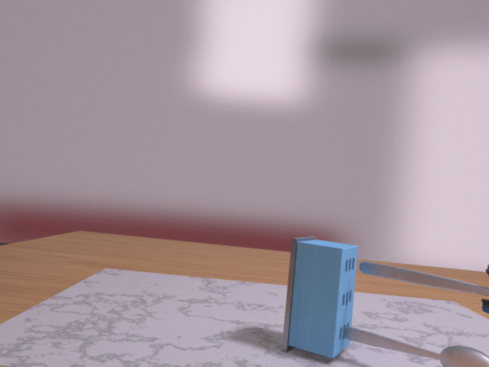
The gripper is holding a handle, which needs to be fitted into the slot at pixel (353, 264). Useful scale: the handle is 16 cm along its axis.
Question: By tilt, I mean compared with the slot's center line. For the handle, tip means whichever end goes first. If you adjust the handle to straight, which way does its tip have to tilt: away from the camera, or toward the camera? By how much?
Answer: Toward the camera, 6 degrees

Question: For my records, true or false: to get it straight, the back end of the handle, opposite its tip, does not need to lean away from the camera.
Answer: False

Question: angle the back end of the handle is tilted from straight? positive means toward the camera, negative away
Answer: +6°
